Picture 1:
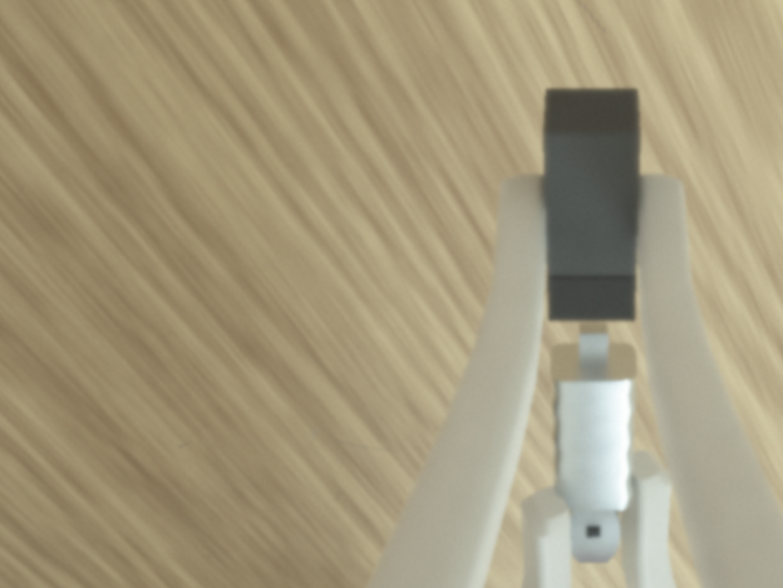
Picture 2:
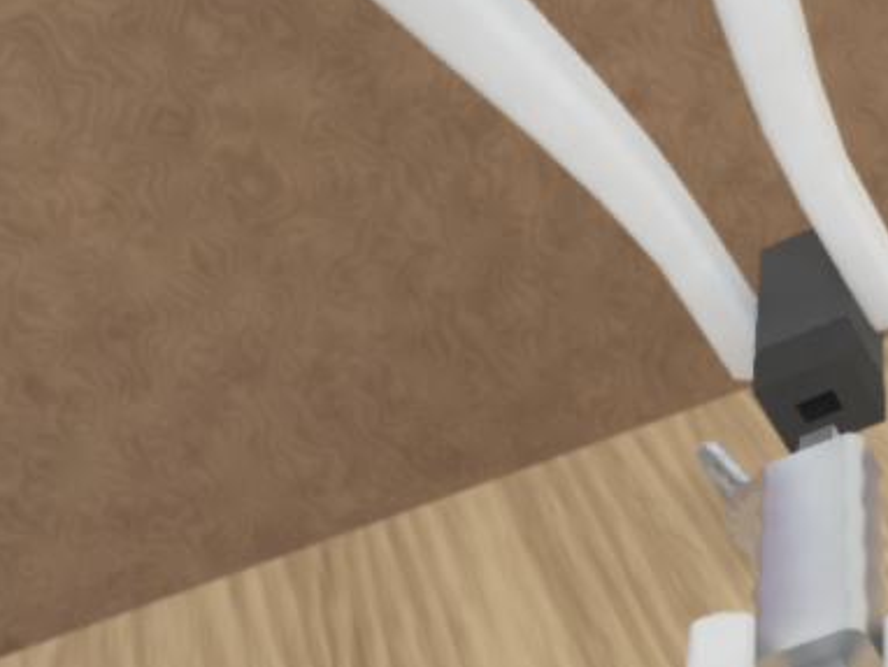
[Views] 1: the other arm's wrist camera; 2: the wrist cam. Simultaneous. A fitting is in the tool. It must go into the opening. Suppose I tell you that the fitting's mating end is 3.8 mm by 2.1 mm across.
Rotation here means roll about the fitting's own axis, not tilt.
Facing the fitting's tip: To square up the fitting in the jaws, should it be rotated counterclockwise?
yes
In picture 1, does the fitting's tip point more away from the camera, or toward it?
toward
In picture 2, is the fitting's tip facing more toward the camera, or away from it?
away
